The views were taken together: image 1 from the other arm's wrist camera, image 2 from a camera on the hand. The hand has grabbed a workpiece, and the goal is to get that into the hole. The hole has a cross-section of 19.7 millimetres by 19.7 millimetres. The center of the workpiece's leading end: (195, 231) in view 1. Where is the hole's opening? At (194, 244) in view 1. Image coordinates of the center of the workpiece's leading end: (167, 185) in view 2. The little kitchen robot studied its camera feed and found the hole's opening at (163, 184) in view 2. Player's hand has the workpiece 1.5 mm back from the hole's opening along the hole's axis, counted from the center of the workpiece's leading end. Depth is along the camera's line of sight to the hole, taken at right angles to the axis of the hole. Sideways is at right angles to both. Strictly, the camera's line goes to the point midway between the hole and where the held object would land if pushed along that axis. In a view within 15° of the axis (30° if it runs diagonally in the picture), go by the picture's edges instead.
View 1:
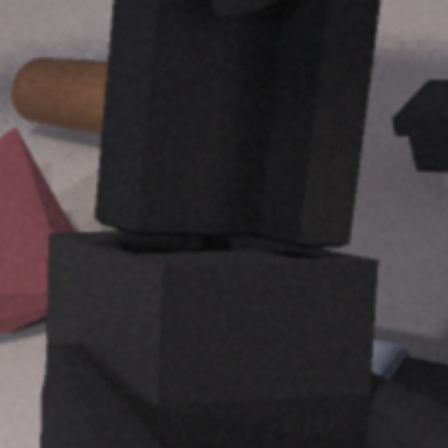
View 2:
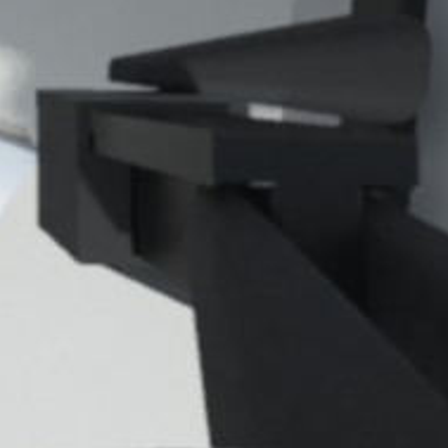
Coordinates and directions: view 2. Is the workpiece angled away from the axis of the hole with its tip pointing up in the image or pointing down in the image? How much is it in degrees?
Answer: Down, 3 degrees

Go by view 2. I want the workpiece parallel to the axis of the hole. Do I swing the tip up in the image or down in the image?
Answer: Up

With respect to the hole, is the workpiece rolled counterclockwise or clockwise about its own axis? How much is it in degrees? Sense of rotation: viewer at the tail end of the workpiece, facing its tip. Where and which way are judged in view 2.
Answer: Clockwise, 1 degree

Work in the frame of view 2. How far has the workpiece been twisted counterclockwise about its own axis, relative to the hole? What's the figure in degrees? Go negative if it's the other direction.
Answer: -1

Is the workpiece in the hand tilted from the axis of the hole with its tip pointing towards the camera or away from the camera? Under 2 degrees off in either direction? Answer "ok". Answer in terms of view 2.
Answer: ok

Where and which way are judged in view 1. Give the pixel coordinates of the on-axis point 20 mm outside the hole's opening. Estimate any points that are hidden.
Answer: (201, 66)

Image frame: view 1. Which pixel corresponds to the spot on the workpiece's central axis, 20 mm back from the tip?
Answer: (214, 51)

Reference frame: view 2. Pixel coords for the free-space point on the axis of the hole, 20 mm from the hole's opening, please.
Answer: (231, 215)

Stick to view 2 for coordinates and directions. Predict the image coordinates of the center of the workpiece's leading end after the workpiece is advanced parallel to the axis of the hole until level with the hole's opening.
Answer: (163, 183)

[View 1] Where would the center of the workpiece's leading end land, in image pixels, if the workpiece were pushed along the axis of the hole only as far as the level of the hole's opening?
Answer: (195, 244)
